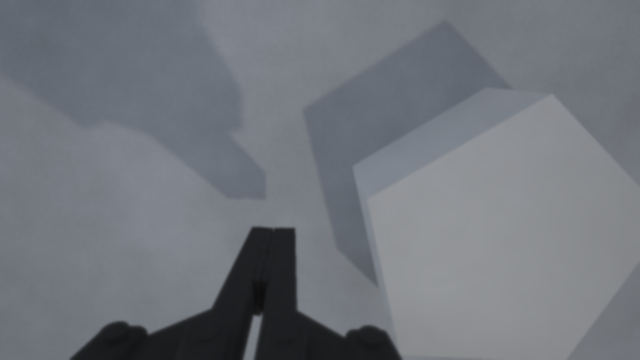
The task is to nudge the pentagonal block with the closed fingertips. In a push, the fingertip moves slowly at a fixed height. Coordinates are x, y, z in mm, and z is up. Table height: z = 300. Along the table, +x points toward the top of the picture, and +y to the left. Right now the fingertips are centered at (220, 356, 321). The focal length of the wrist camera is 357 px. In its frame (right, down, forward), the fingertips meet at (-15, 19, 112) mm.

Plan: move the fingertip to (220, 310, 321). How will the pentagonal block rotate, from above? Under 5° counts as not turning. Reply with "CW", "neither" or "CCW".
neither

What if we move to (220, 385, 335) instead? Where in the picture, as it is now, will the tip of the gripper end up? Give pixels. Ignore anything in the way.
(161, 265)

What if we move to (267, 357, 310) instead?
(267, 86)
